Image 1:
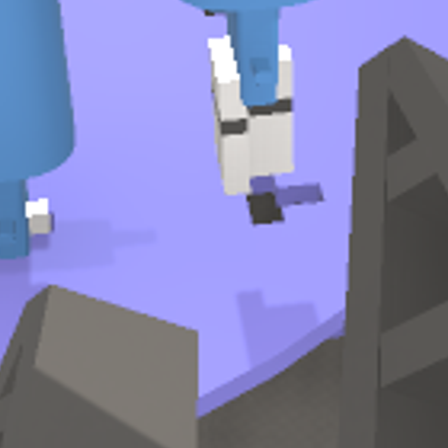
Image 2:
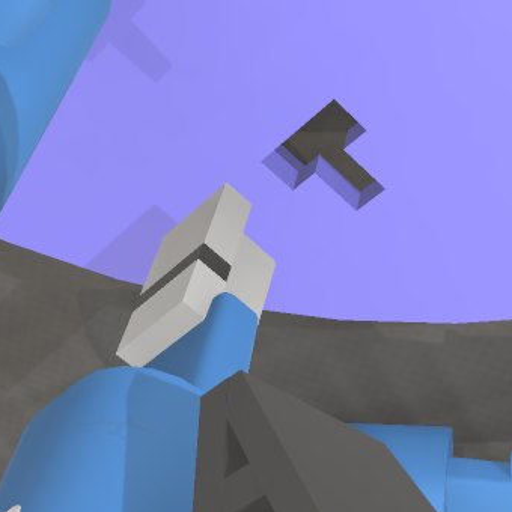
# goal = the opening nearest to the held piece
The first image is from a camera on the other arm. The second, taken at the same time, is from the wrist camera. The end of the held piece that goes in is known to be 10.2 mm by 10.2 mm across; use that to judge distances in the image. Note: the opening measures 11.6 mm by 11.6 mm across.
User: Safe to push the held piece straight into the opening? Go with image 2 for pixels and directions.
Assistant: Not yet. Move the held piece 8.5 mm to the right and 4.0 mm toward the viewer. Then push it straight in.
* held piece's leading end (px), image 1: (256, 169)
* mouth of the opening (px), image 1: (284, 196)
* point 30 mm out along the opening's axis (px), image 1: (284, 30)
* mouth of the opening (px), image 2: (334, 166)
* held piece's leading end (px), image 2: (231, 238)
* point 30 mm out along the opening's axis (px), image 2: (290, 348)
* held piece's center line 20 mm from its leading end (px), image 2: (188, 365)
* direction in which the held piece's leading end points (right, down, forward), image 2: [0.17, -0.72, 0.68]
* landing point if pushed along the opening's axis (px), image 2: (252, 173)
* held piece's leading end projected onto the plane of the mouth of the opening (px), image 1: (257, 233)
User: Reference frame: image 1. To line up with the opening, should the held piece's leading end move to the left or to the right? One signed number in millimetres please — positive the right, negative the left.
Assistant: 4.1
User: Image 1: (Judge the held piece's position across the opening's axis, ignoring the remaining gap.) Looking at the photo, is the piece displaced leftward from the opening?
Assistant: Yes
